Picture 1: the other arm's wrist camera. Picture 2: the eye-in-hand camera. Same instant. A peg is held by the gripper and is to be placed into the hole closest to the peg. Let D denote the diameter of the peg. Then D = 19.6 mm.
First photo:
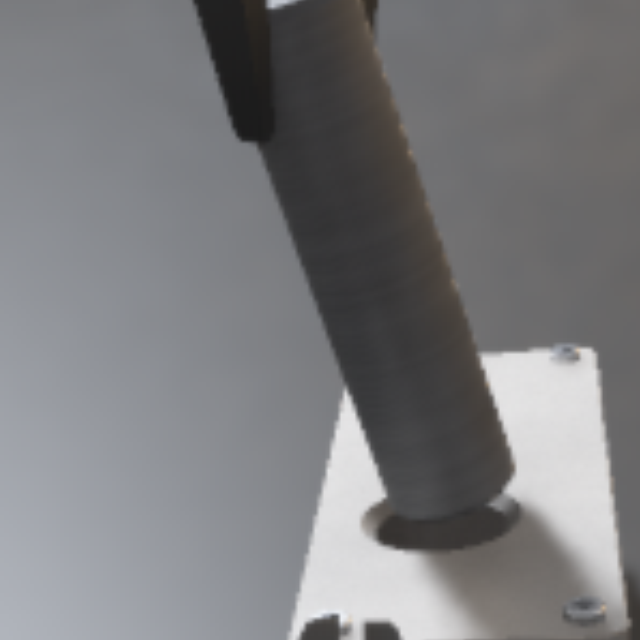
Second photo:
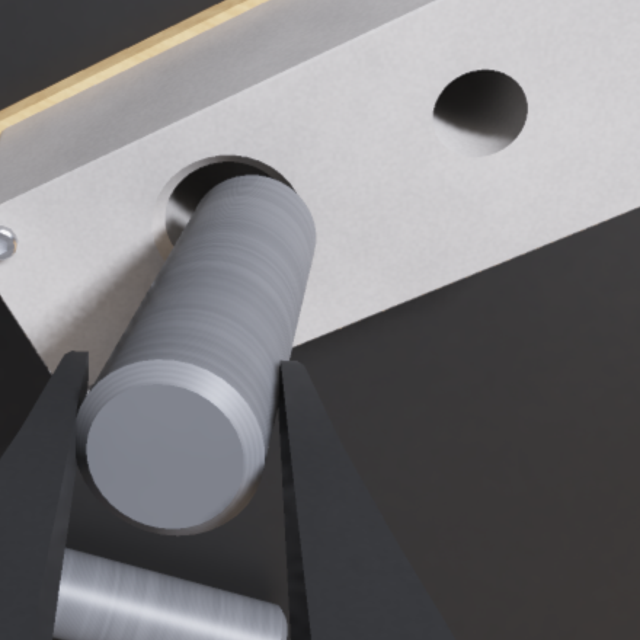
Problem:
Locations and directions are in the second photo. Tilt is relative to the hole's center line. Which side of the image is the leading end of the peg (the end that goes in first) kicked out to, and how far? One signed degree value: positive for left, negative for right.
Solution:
-8°
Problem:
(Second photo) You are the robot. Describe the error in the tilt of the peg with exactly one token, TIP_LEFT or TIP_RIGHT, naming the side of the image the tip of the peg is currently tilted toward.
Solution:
TIP_RIGHT
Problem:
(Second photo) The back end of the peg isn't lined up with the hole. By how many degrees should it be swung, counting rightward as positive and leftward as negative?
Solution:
+8°
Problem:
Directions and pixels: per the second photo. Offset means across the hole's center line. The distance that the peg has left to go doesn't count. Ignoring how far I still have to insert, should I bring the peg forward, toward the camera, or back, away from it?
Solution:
I should bring it forward.
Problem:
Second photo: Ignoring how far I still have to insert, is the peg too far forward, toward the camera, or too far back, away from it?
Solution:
It's too far back.
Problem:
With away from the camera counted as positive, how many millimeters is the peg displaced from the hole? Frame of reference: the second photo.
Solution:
0.7 mm
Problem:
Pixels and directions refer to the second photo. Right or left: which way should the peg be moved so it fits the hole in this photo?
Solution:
left
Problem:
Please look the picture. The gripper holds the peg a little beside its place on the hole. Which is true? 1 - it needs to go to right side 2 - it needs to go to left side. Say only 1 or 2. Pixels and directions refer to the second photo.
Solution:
2
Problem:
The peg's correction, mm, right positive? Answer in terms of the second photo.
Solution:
-4.1 mm
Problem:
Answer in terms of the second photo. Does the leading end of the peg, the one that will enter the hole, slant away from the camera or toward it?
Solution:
away
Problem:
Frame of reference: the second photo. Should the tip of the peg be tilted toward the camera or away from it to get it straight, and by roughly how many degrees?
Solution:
Toward the camera, 10°
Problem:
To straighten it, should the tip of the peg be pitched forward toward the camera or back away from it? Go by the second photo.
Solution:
The tip should be pitched forward toward the camera.
